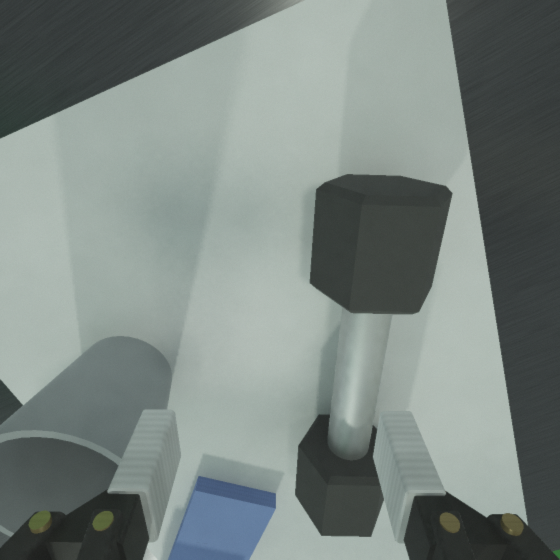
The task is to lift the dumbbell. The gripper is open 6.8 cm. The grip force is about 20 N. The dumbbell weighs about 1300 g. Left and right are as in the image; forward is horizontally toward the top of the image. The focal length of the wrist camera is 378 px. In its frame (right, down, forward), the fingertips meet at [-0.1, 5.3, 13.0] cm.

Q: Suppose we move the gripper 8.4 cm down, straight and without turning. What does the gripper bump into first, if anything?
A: The dumbbell

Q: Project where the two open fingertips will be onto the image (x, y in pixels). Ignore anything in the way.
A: [216, 311] and [340, 312]

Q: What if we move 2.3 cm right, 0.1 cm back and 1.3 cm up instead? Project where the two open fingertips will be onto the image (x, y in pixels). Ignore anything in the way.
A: [240, 469] and [457, 471]

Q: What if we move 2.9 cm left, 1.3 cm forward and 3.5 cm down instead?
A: [125, 343] and [289, 344]
